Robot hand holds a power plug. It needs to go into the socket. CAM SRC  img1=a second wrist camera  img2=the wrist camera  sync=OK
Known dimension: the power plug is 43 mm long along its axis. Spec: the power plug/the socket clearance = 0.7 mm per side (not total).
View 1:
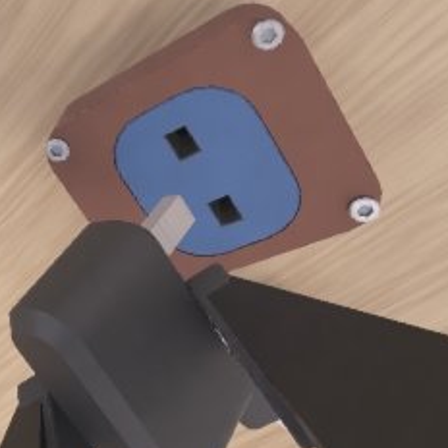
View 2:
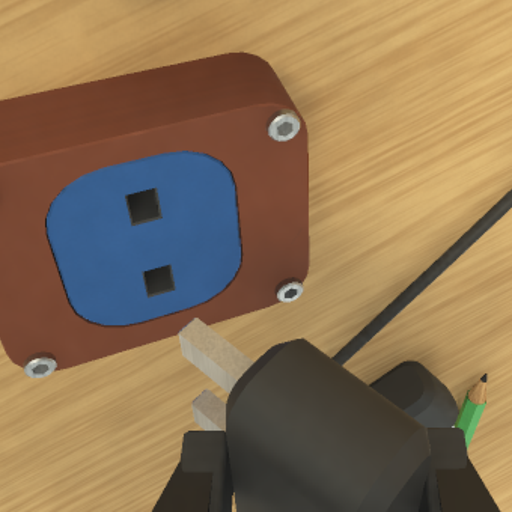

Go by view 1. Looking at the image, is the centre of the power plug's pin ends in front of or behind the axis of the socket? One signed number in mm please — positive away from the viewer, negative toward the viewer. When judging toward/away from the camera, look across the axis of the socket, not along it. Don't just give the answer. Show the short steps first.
View 1: leading end at [207, 249], socket at [204, 178]
View 2: leading end at [193, 371], socket at [151, 245]
Let g be the gap along the axis, d the offset away from view 1's camera, and s the offset to the right in view 1
s ≈ -0.6 mm
In view 1 it looks 14.6 mm out along the axis: 0.46 g + 0.89 d = 14.6
In view 2 it looks 22.8 mm out along the axis: 0.73 g - 0.61 d - 0.31 s = 22.8
Solving: g = 31.2 mm, d = 0.3 mm
So: 0.3
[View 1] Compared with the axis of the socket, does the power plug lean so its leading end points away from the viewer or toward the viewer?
toward
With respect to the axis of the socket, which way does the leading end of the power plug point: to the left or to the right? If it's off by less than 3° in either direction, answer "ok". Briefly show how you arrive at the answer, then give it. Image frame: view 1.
Leading end at [207, 249]
30 mm back along its center line: [131, 361]
If it were straight, that would be at [216, 361]
The difference has a component of 88.2 px to the left
At about 6.4 px/mm, that's 88.2 / 6.4 = 13.8 mm
Its back end leans asin(13.8 / 30) = 27° that way, so its leading end points to the right
So: right
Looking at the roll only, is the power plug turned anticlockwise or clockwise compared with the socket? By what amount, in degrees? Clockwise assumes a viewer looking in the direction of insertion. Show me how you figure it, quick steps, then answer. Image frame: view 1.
Across its leading end, its midline runs from [172, 194] to [241, 302]
Matched to the socket, that would run from [173, 194] to [240, 302]
So it's rolled about 0°
So: 0°
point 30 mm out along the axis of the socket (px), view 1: [210, 244]
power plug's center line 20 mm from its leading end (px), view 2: [279, 442]
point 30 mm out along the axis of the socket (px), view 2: [188, 365]
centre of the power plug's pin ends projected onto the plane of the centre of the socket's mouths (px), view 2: [155, 245]
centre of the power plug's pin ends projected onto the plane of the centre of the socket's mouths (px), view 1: [201, 179]
